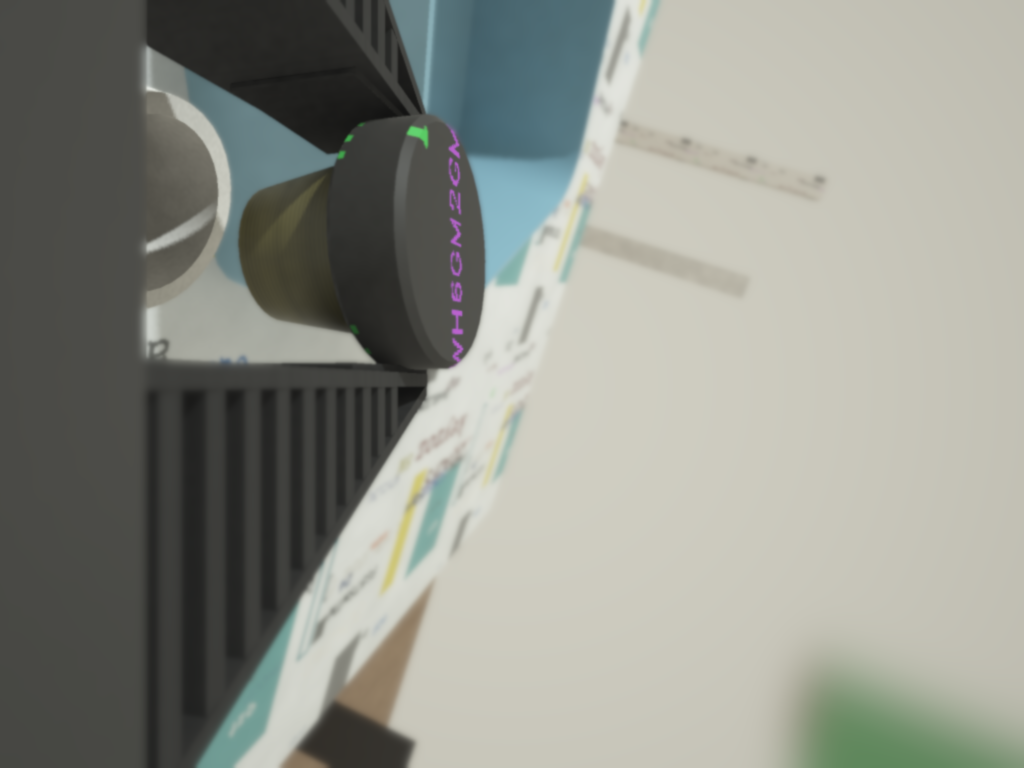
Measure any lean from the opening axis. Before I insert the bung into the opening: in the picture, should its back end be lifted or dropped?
Dropped

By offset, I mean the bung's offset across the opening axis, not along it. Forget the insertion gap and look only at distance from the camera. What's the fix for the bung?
Move it toward the camera.

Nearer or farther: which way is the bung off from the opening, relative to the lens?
Farther

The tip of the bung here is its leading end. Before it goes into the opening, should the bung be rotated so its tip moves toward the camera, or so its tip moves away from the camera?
It should be rotated so its tip moves toward the camera.

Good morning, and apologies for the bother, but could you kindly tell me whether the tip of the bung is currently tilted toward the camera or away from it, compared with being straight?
Away

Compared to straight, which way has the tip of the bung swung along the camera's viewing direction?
Away from the camera
